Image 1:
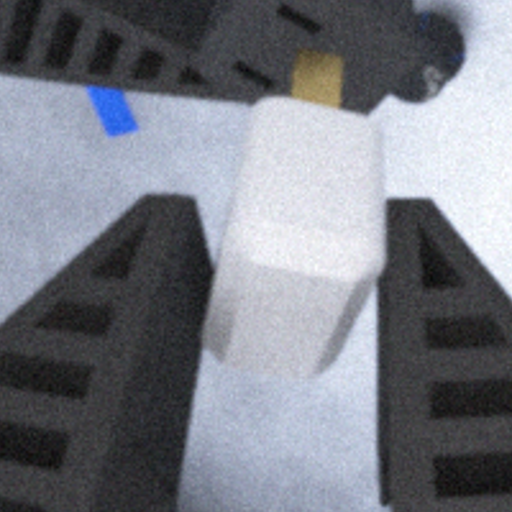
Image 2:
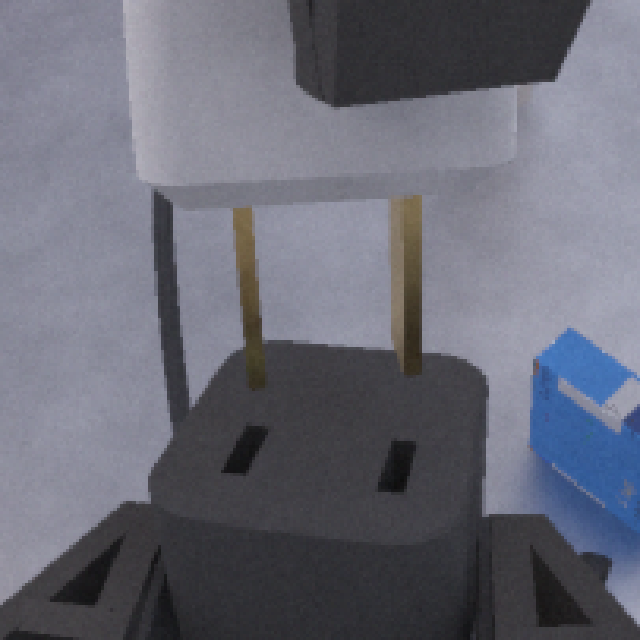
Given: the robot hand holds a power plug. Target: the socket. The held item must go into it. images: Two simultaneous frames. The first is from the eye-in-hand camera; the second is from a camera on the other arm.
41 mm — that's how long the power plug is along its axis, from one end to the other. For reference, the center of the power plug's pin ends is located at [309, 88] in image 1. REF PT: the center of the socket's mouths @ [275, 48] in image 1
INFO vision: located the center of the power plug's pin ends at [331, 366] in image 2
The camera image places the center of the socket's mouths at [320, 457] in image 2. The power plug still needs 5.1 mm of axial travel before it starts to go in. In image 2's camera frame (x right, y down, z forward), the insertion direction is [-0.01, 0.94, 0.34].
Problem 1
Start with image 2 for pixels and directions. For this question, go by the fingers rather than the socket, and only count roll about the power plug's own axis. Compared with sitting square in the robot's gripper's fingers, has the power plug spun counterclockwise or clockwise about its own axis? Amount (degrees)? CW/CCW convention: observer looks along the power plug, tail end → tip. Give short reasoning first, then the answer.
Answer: Across its tip, its midline runs from [247, 373] to [414, 358]
Square in the fingers, that would run from [252, 385] to [406, 347]
So it's rolled about 17° clockwise
Answer: clockwise, 17°
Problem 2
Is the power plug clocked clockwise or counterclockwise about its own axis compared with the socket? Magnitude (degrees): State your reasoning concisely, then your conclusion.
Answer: Across its tip, its midline runs from [247, 373] to [414, 358]
Matched to the socket, that would run from [251, 358] to [415, 373]
So it's rolled about 20° counterclockwise
Answer: counterclockwise, 20°
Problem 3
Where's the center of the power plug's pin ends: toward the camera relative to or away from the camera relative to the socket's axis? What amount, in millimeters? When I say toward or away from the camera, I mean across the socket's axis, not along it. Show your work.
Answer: Image 2: tip at [331, 366], socket at [320, 457]
Image 1: tip at [309, 88], socket at [275, 48]
Let g be the gap along the axis, d the offset away from image 2's camera, and s the offset to the right in image 2
s ≈ 1.4 mm
In image 2 it looks 7.7 mm out along the axis: 0.8 g + 0.59 d - 0.01 s = 7.7
In image 1 it looks 5.8 mm across the axis (right is positive): 0.99 d - 0.12 s = 5.8
Solving: g = 5.2 mm, d = 6.0 mm
Answer: away, 6.0 mm
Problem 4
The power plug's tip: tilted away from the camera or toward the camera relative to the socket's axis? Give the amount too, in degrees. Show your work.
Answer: If it were straight, the power plug would be seen about 59° from end-on
It's seen about 59° from end-on
Its tail end leans 59 - 59 = 0°
Answer: 0°
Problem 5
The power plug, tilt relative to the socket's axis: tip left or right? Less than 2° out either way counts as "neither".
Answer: neither
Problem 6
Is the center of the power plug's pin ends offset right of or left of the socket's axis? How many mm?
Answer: right, 1.4 mm
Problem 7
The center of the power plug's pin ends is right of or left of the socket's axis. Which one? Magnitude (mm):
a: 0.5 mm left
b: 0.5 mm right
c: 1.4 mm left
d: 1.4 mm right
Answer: d
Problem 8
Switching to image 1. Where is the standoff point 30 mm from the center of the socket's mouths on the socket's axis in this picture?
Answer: [248, 198]
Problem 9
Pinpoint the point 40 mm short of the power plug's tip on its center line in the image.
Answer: [283, 323]
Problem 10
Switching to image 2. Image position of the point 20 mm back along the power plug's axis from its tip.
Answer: [322, 137]
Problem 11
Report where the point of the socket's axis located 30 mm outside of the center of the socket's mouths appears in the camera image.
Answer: [301, 94]
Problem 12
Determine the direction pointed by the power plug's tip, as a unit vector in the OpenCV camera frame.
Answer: [-0.01, 0.94, 0.34]
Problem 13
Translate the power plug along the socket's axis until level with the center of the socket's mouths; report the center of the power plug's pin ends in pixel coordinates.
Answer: [334, 416]
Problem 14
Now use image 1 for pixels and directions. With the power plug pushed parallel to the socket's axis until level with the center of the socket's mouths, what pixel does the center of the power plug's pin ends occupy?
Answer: [311, 67]
